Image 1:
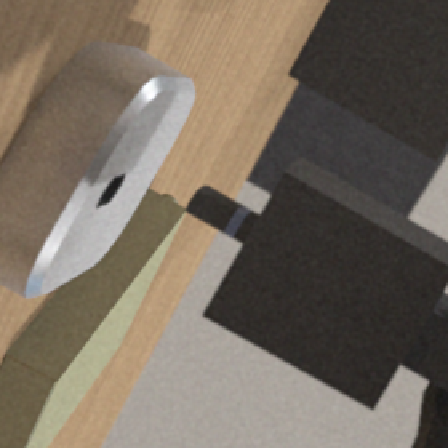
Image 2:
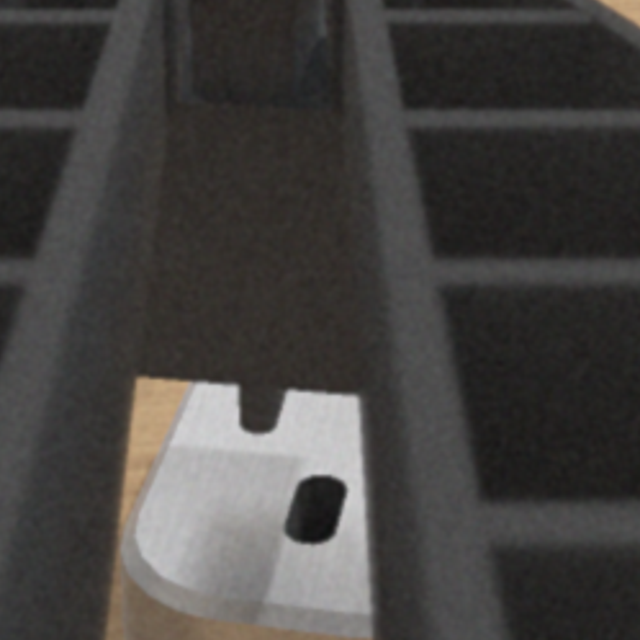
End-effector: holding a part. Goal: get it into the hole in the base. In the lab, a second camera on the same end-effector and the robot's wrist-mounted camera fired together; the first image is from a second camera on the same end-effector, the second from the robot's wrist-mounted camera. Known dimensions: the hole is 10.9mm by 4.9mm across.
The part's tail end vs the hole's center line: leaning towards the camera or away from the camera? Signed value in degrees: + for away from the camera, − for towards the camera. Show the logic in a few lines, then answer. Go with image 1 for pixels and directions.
If it were straight, the part would be seen about 85° from end-on
It's seen about 85° from end-on
Its tail end leans 85 - 85 = 0°
Answer: 0

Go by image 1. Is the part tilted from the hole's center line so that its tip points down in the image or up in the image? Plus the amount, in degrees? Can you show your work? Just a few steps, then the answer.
Tip at (195, 197)
30 mm back along its center line: (387, 306)
If it were straight, that would be at (387, 306)
The difference has a component of 0.0 px up in the image
At about 7.31 px/mm, that's 0.0 / 7.31 = 0.0 mm
Its tail end leans asin(0.0 / 30) = 0° that way
Answer: 0°

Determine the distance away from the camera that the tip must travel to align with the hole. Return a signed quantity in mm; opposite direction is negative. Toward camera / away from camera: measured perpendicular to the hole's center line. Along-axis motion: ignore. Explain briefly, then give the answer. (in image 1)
Image 1: tip at (195, 197), hole at (111, 190)
Image 2: tip at (264, 406), hole at (316, 508)
Let g be the gap along the axis, d the offset away from image 1's camera, and s the offset downward in image 1
s ≈ -4.7 mm
In image 1 it looks 9.8 mm out along the axis: 0.99 g + 0.15 d = 9.8
In image 2 it looks 8.7 mm out along the axis: 0.82 g + 0.54 d - 0.19 s = 8.7
Solving: g = 10.0 mm, d = -0.7 mm
Answer: 0.7

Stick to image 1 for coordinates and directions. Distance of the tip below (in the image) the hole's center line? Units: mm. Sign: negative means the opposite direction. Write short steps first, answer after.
Tip at (195, 197), hole at (111, 190)
Gap along the axis ≈ 10.1 mm
Pushed straight in, it lands at (129, 159)
Its miss has a component of 35.7 px up in the image
Scale that way ≈ 7.52 px/mm
Offset = 35.7 / 7.52 = 4.7 mm
Answer: -4.7

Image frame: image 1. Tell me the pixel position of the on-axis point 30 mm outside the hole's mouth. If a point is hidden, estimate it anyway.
(306, 300)

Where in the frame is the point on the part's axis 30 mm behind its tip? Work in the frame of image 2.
(262, 97)

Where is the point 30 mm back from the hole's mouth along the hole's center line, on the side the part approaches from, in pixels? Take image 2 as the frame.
(317, 209)

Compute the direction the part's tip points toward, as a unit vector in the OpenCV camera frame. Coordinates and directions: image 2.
[0.00, 0.95, 0.30]

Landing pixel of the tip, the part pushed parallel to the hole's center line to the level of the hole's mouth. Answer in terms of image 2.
(264, 502)

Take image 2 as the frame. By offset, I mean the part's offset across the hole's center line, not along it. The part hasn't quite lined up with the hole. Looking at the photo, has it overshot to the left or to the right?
It has overshot to the left.

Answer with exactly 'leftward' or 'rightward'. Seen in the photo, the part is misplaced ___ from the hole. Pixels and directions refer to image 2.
leftward

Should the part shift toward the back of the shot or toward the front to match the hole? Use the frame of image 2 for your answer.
Toward the front

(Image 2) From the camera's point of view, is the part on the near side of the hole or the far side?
The far side.
